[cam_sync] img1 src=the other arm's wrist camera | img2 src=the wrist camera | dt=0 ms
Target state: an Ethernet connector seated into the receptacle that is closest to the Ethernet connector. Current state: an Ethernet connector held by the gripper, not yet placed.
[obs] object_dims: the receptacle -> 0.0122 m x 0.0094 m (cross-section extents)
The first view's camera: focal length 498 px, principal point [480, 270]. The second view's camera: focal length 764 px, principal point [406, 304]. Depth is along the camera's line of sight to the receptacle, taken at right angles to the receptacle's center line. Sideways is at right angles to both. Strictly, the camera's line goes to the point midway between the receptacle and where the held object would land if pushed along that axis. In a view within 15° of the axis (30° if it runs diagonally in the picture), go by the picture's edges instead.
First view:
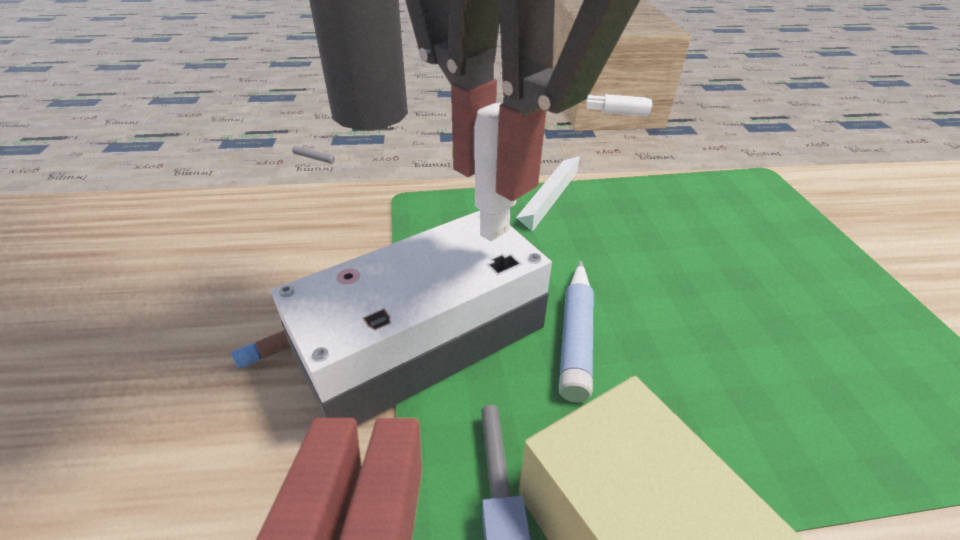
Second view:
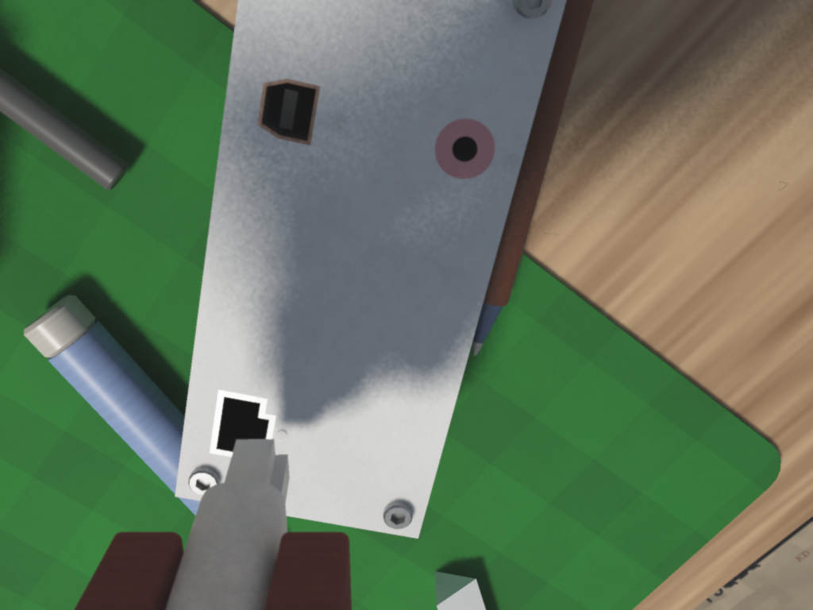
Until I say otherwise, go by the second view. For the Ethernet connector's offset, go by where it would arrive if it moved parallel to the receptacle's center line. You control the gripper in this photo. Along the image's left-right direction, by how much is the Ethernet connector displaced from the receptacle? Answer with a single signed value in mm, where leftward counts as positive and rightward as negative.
-5.9 mm

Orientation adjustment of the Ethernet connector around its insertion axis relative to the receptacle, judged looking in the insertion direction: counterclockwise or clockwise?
clockwise

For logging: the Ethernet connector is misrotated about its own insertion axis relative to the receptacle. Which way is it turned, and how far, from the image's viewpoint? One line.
counterclockwise 12 degrees

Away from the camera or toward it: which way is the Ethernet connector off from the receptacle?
toward

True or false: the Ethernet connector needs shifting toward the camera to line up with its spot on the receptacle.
False

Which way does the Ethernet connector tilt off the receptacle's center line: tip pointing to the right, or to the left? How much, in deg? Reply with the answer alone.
2° left

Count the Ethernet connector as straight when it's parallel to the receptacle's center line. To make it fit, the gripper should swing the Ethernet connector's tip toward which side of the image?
Right
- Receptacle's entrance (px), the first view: [504, 264]
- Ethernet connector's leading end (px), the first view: [494, 233]
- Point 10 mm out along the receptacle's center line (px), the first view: [505, 247]
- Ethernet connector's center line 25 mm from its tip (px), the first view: [495, 183]
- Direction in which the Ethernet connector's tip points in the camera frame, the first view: [0.00, 0.77, 0.64]
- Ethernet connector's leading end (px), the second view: [258, 466]
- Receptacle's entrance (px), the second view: [238, 426]
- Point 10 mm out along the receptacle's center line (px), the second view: [227, 454]
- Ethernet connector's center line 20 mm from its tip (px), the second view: [240, 542]
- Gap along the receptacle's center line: 1.41 cm
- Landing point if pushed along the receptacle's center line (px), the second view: [270, 425]
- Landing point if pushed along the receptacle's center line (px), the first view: [493, 258]

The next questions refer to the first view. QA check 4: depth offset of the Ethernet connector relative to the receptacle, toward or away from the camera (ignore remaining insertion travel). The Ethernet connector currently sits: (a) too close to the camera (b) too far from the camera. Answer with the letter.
b

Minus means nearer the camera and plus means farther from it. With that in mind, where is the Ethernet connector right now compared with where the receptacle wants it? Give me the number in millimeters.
+3.9 mm
